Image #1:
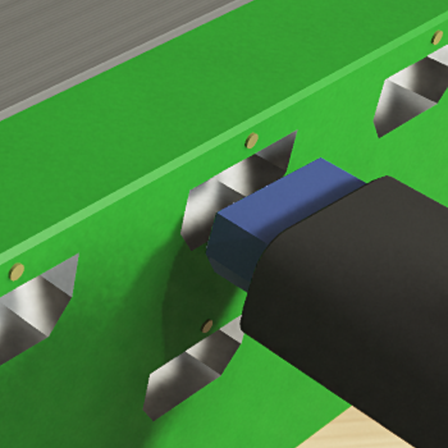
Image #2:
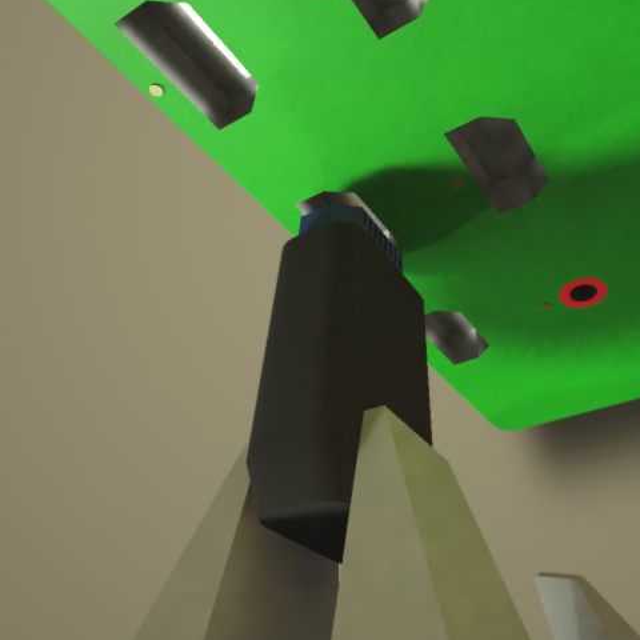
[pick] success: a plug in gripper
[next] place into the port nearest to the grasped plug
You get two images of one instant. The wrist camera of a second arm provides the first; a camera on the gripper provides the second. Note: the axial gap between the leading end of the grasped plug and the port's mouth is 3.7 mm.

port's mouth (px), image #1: (236, 194)
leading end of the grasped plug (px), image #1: (258, 217)
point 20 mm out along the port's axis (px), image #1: (374, 275)
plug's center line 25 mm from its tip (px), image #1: (436, 325)
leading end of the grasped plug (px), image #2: (358, 241)
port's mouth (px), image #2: (352, 229)
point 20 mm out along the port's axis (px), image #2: (346, 319)
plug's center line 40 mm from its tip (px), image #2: (348, 467)
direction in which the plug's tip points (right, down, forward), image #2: [-0.01, -0.68, 0.73]
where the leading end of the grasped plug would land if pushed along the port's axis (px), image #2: (359, 226)
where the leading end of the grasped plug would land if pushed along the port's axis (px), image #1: (235, 203)
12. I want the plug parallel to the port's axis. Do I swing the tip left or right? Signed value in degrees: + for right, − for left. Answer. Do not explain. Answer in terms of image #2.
0.8
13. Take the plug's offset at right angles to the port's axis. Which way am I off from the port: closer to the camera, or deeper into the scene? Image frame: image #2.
Closer to the camera.
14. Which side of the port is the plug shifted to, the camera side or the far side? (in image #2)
The camera side, 0.9 mm.
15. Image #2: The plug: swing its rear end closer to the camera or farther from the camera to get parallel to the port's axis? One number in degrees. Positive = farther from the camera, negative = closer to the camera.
0.0
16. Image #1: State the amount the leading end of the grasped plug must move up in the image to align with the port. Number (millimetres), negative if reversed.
1.0
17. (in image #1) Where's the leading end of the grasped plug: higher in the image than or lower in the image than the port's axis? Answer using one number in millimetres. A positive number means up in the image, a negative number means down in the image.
-1.0
